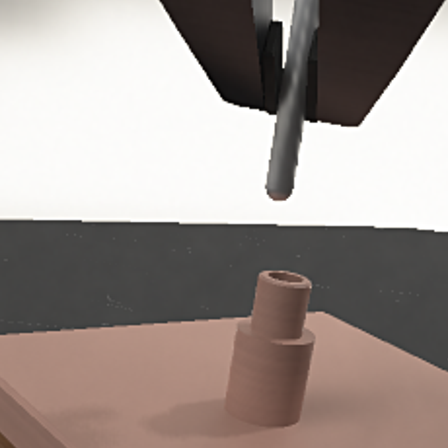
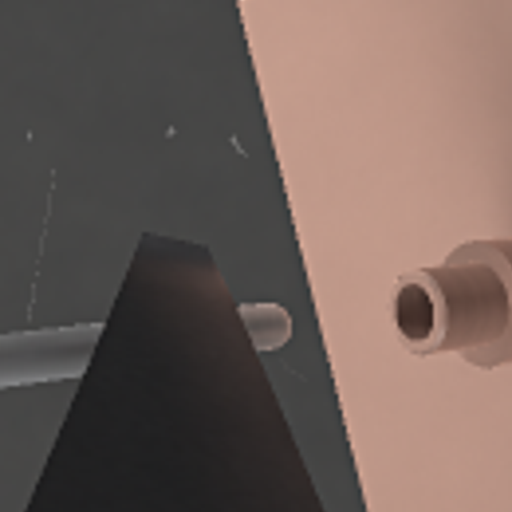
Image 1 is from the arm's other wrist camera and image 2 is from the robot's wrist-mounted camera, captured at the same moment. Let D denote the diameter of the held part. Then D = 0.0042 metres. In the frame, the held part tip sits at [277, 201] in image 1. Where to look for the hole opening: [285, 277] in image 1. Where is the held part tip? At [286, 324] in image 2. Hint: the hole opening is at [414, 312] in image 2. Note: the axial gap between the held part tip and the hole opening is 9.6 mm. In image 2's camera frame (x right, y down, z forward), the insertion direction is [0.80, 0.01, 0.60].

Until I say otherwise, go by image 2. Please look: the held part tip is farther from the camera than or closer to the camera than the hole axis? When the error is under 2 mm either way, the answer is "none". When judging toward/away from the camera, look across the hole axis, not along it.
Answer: farther
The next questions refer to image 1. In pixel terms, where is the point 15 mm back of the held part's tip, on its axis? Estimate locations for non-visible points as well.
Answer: [294, 95]
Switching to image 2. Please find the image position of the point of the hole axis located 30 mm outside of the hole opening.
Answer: [142, 348]
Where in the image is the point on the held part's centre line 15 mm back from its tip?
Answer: [150, 341]
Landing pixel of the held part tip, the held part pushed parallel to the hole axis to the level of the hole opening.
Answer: [365, 313]
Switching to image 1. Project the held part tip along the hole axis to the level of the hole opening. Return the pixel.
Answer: [266, 264]
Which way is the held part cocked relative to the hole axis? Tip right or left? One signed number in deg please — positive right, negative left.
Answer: 0
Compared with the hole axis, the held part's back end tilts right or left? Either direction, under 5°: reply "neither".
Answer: neither
